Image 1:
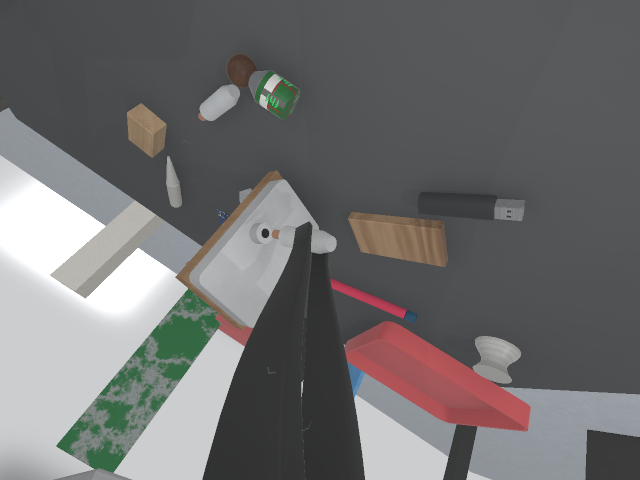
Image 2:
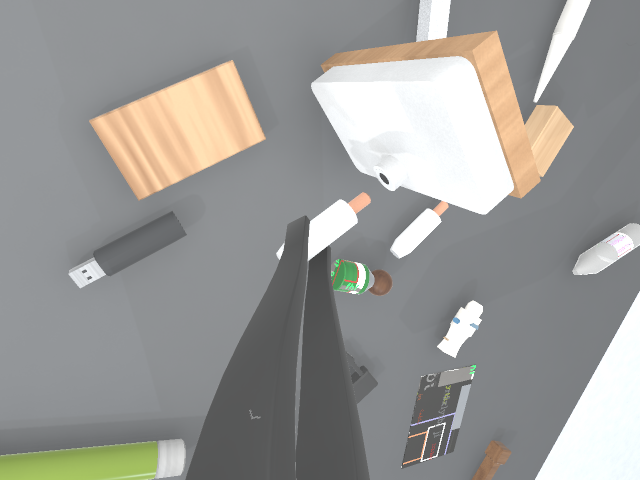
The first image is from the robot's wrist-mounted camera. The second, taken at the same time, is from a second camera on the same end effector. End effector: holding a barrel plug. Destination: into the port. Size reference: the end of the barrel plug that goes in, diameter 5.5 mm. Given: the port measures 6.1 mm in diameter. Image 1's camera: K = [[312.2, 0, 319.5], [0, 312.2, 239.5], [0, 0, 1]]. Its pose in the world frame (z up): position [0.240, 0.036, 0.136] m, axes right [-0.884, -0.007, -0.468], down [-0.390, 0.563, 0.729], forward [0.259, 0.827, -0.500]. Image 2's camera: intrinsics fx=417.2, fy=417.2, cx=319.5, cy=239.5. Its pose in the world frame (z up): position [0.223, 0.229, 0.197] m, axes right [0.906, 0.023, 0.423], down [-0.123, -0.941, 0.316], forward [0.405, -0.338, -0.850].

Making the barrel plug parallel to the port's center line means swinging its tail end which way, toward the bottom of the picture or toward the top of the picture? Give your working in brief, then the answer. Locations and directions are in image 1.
Tip at (274, 233)
30 mm back along its center line: (310, 240)
If it were straight, that would be at (310, 233)
The difference has a component of 7.1 px toward the bottom of the picture
At about 1.89 px/mm, that's 7.1 / 1.89 = 3.8 mm
Its tail end leans asin(3.8 / 30) = 7° that way, so its tip points toward the top of the picture
Answer: Up

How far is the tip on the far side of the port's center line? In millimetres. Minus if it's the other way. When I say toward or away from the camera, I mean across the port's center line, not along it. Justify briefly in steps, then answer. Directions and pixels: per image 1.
Image 1: tip at (274, 233), port at (265, 233)
Image 2: tip at (367, 196), port at (384, 178)
Let g be the gap along the axis, d the offset away from image 1's camera, and s the offset downward in image 1
s ≈ 0.5 mm
In image 1 it looks 5.3 mm out along the axis: 0.6 g + 0.8 d = 5.3
In image 2 it looks 9.8 mm out along the axis: 0.94 g + 0.09 d - 0.33 s = 9.8
Solving: g = 10.7 mm, d = -1.4 mm
Answer: -1.4
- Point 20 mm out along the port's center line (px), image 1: (286, 232)
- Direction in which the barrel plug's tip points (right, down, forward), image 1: [-0.74, -0.13, 0.67]
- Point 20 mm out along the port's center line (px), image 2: (348, 208)
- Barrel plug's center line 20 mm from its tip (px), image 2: (330, 224)
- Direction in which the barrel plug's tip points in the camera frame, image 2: [0.77, -0.59, 0.26]
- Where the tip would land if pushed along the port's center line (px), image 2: (386, 180)
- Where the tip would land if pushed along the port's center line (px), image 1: (263, 234)
